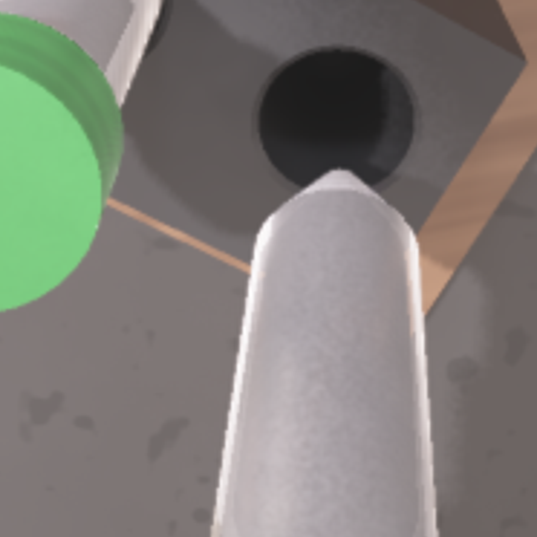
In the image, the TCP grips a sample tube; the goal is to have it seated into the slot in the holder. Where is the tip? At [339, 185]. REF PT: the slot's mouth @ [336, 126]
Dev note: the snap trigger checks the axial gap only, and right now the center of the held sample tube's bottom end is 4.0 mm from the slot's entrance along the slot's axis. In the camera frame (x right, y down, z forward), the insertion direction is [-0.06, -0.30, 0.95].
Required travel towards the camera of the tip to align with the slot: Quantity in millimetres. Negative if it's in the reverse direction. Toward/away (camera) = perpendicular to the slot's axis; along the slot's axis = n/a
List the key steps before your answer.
Tip at [339, 185], slot at [336, 126]
Gap along the axis ≈ 4.0 mm
Pushed straight in, it lands at [339, 173]
Its miss has a component of 47.1 px further from the camera
Scale that way ≈ 6.81 px/mm
Offset = 47.1 / 6.81 = 6.9 mm
Final answer: 6.9
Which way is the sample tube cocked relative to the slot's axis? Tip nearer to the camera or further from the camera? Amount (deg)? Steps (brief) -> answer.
If it were straight, the sample tube would be seen about 25° from end-on
It's seen about 30° from end-on
Its tail end leans 30 - 25 = 5° further from the camera, so its tip points nearer to the camera
Final answer: 5° nearer
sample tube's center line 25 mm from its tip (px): [335, 295]
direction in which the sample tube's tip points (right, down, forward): [-0.02, -0.39, 0.92]
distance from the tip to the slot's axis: 6.9 mm
